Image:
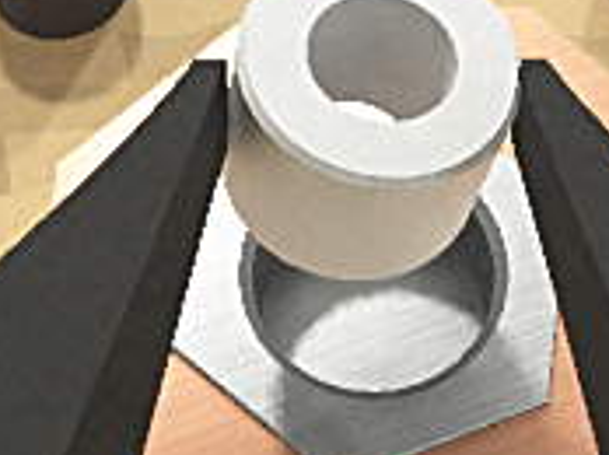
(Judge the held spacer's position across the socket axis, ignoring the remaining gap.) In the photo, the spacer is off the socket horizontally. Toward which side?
The left side

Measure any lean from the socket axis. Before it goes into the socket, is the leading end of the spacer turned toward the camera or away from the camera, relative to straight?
toward

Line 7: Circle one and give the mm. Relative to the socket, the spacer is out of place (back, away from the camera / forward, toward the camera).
Back, away from the camera, 3.2 mm

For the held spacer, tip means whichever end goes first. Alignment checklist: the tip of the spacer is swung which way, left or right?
left

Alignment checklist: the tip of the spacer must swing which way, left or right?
right
